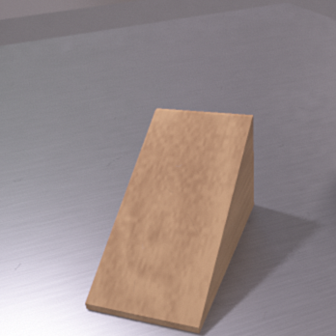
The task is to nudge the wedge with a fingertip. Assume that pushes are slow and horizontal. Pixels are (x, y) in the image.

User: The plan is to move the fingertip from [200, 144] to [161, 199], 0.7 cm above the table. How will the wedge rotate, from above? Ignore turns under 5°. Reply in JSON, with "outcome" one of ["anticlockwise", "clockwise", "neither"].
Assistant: {"outcome": "anticlockwise"}
